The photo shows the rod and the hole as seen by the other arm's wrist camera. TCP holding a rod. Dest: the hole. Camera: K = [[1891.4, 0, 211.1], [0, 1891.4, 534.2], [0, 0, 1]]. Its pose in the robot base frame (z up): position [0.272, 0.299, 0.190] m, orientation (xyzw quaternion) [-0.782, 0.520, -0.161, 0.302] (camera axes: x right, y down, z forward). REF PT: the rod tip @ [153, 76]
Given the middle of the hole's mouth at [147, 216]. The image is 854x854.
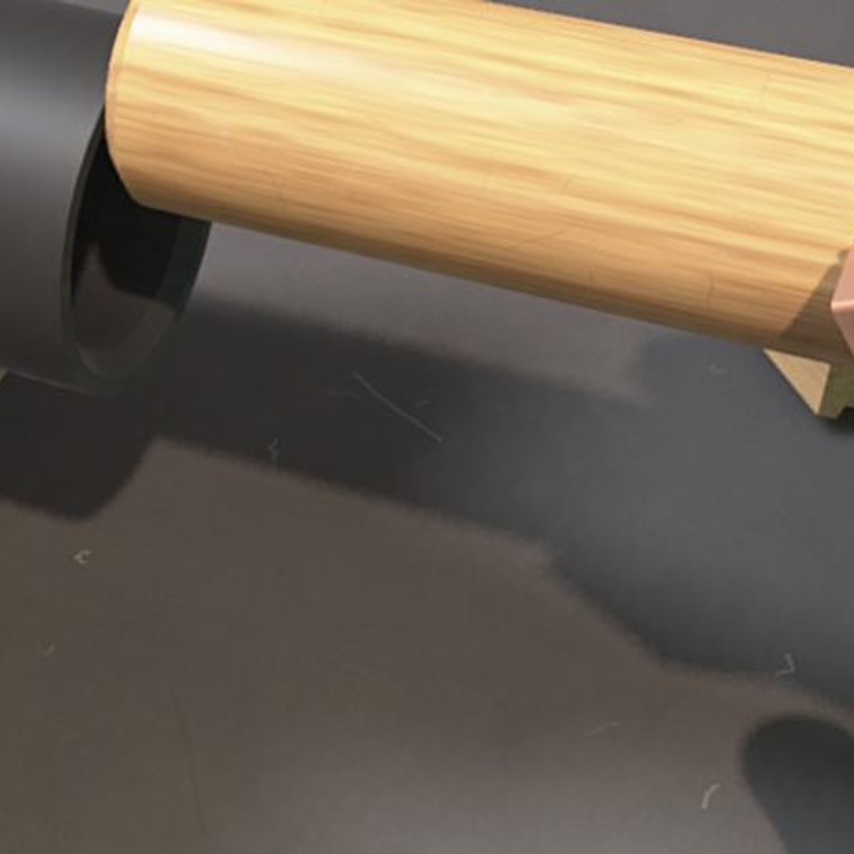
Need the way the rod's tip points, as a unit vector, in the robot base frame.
[0.00, 1.00, -0.02]
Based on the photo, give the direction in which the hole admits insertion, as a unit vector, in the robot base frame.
[0.00, 1.00, 0.00]
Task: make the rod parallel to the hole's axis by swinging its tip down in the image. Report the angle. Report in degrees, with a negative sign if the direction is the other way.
-0.8
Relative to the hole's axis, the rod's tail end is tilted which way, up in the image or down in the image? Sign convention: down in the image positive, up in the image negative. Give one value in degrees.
-0.8
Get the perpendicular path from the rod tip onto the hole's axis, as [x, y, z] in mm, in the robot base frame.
[-0.9, 0.0, -16.6]
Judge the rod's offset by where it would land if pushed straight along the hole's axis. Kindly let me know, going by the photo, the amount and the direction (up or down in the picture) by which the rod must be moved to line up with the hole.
Down, 12.9 mm
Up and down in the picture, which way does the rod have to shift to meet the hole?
Down
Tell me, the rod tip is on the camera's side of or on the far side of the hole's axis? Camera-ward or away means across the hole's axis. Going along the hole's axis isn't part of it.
camera's side
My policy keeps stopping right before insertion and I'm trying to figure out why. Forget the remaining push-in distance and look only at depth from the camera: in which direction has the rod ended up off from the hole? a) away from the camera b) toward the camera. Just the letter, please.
b
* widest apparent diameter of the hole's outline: 296 px
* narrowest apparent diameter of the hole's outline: 111 px
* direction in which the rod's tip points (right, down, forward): [-0.91, -0.26, 0.32]
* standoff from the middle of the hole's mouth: 1.8 mm
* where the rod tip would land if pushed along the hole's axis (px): [135, 72]
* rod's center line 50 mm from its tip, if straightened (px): [692, 196]
